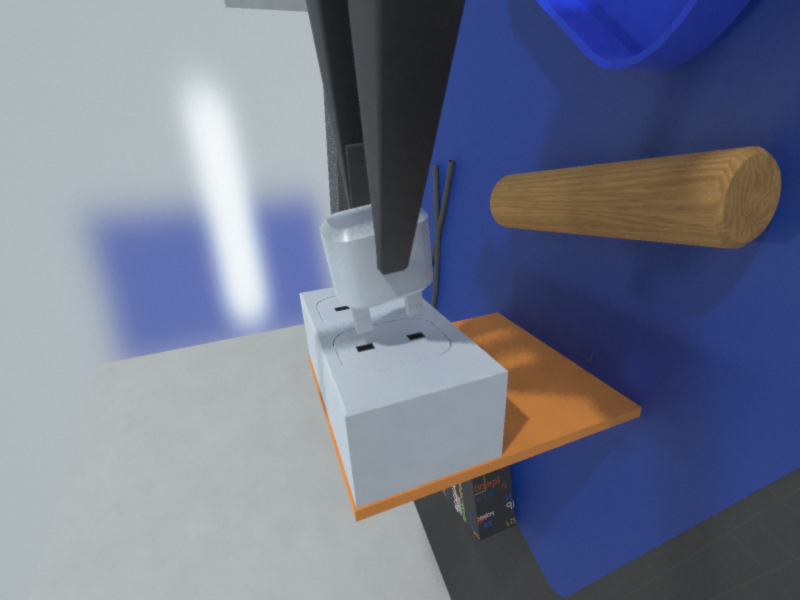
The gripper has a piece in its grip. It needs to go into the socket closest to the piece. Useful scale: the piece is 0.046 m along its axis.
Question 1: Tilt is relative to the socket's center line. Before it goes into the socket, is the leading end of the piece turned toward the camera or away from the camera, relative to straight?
away

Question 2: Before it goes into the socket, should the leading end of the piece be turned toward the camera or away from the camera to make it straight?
toward

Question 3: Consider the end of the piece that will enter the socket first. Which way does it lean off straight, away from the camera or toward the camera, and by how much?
Away from the camera, 9°

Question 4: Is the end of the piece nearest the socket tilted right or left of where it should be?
right

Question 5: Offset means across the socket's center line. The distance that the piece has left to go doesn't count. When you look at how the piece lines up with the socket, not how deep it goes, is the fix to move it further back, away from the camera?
No
